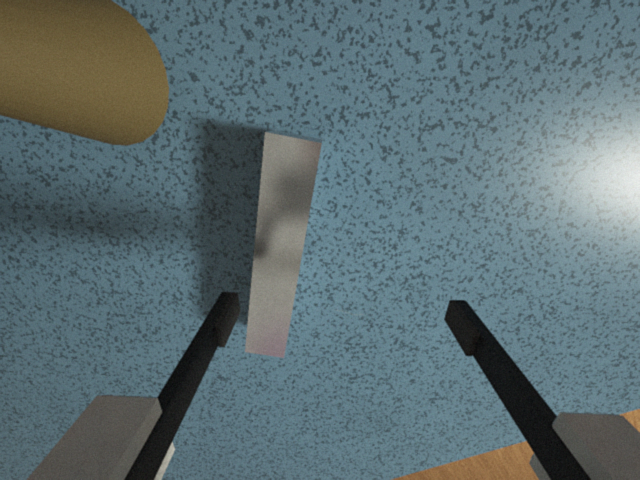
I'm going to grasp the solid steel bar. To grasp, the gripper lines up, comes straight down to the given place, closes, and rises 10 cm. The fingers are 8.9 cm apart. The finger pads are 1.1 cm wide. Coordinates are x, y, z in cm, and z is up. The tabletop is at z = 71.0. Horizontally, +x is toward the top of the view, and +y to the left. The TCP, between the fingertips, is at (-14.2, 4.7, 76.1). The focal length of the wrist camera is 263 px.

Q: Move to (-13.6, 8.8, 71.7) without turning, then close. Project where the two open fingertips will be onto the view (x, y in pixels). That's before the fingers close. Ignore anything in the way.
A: (190, 245) and (344, 250)

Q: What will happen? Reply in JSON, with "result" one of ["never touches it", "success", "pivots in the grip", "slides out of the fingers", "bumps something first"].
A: {"result": "success"}
